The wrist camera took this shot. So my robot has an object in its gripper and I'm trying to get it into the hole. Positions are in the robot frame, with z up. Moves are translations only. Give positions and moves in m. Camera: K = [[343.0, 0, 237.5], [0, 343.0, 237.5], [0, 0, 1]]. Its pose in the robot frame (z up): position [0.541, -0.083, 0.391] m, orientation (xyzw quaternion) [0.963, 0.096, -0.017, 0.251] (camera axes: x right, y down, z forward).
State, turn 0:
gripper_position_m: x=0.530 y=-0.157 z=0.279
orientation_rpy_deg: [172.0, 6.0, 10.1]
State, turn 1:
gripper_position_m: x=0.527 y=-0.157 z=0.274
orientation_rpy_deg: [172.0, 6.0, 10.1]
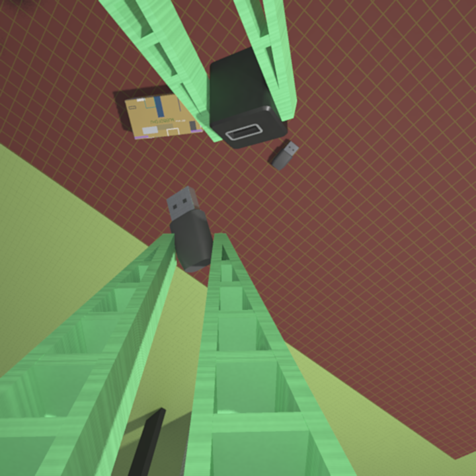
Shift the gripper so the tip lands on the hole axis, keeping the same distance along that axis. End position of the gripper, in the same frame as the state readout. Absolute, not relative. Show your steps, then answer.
Now at x=0.527 y=-0.157 z=0.274
Move by x=0.026 y=0.014 z=0.007
x: 0.527 + 0.026 = 0.553
y: -0.157 + 0.014 = -0.143
z: 0.274 + 0.007 = 0.281
Final answer: x=0.553 y=-0.143 z=0.281
